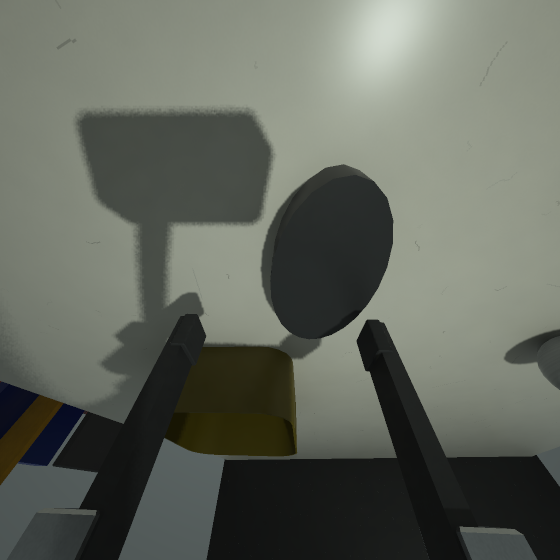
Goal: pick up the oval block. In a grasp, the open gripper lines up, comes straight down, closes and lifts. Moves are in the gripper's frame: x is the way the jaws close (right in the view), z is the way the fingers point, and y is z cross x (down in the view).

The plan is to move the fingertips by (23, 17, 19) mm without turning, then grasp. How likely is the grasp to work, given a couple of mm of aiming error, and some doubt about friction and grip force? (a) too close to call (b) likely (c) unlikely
b

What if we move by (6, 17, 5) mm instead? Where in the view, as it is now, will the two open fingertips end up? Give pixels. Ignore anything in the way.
(218, 334) and (360, 339)

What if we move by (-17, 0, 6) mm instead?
(181, 317) and (333, 322)

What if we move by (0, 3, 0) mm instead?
(203, 328) and (359, 333)

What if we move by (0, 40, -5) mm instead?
(213, 362) and (348, 367)

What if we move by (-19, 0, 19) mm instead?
(185, 303) and (326, 307)

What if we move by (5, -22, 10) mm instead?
(207, 292) and (374, 297)

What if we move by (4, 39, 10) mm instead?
(222, 344) and (348, 348)
